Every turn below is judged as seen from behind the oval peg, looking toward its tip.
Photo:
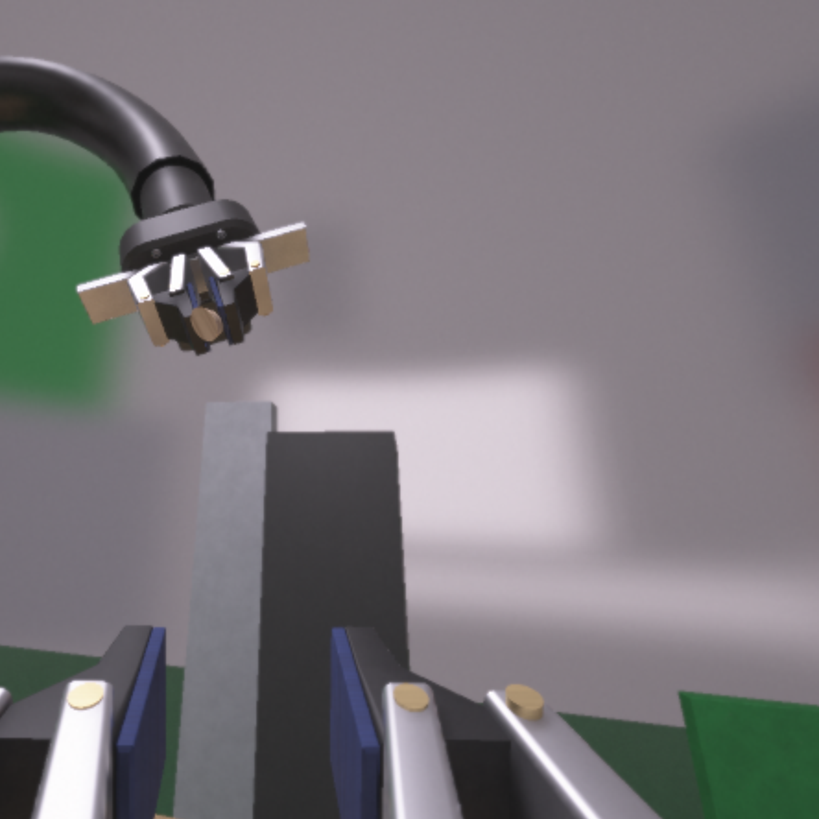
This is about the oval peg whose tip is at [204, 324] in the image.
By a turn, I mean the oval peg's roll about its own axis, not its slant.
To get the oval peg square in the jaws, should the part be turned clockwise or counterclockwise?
counterclockwise
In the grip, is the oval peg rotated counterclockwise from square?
no
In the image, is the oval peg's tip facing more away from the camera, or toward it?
toward
